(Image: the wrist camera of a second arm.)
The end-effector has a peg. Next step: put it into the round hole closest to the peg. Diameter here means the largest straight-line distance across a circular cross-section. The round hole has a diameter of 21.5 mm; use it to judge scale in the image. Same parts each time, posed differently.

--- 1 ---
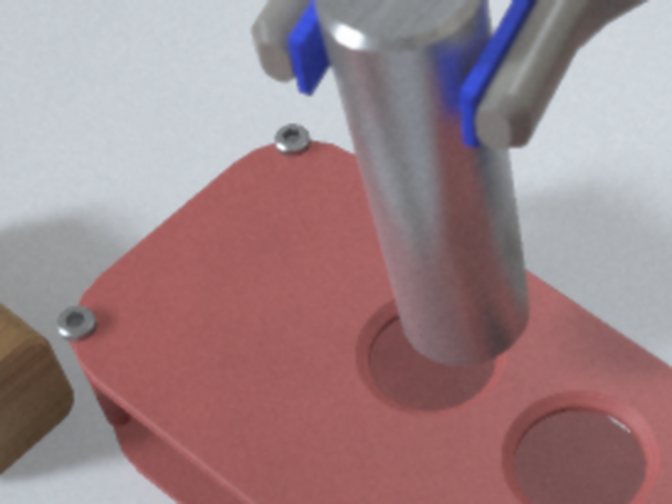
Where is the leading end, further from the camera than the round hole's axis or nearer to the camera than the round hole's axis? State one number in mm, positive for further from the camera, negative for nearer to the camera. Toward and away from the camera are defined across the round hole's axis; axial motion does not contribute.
-3.4

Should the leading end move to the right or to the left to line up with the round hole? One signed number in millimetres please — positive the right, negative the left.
-6.1

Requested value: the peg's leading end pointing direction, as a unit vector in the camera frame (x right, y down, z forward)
[0.10, 0.43, 0.90]

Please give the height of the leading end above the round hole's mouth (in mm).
13.8

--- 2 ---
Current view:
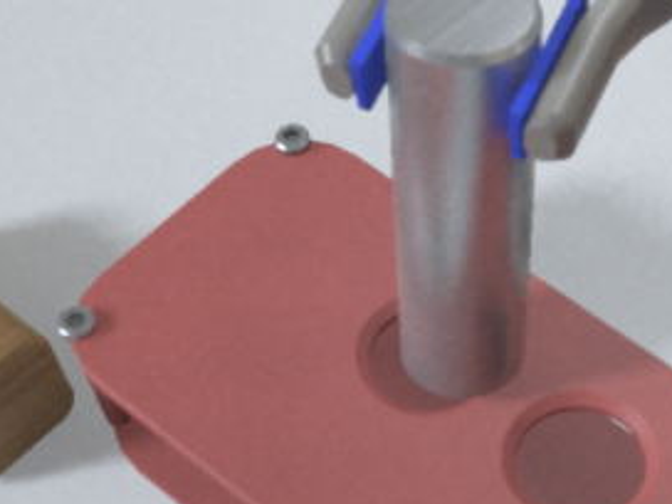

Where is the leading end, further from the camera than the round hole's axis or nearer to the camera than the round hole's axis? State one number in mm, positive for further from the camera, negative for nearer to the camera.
-2.5

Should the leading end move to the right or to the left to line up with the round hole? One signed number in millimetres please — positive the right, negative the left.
-5.1

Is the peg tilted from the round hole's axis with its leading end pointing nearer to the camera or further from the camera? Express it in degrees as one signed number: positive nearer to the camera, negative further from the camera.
+7

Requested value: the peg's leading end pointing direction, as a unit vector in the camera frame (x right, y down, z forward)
[-0.03, 0.54, 0.84]

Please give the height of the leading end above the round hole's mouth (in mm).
1.9

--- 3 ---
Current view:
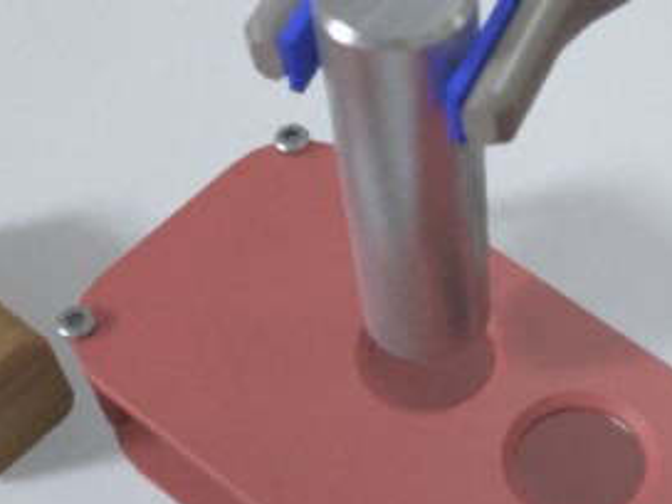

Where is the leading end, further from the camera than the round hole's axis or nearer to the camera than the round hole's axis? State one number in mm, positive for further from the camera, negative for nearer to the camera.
0.0

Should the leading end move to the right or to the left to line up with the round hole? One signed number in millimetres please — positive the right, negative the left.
0.0

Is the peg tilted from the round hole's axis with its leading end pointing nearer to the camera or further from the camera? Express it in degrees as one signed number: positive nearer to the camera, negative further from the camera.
0

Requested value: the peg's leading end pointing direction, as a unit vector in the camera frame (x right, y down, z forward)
[0.01, 0.43, 0.90]

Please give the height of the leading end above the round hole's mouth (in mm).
10.7
